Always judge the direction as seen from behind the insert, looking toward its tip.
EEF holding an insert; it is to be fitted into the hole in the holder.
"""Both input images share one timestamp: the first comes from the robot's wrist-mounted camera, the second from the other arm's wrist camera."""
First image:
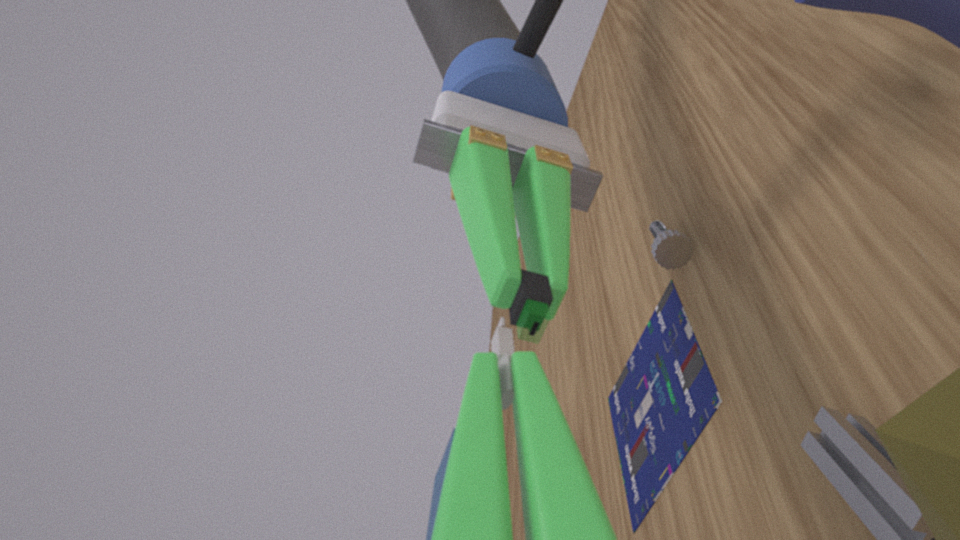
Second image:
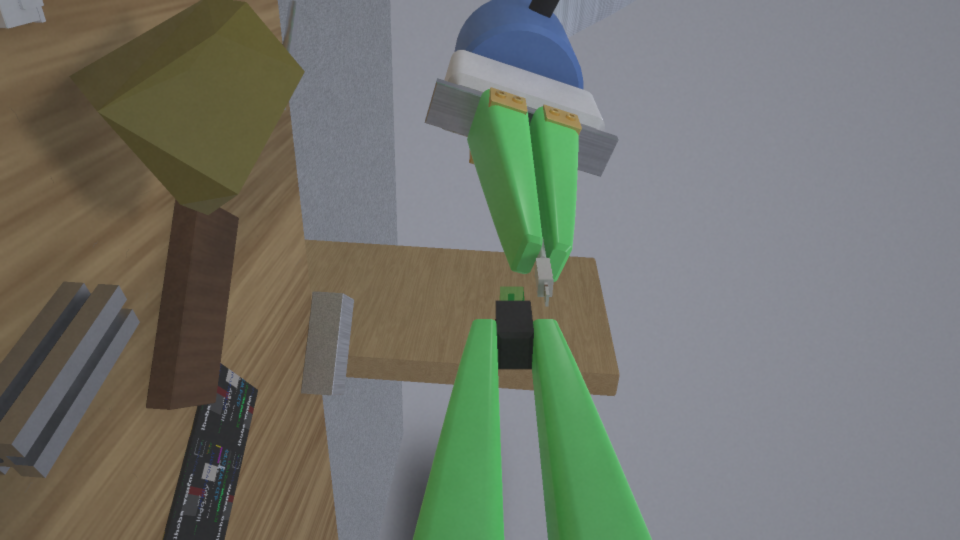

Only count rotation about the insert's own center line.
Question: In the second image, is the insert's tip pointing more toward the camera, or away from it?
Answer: toward
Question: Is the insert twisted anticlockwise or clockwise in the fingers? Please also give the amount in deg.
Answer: 17° clockwise
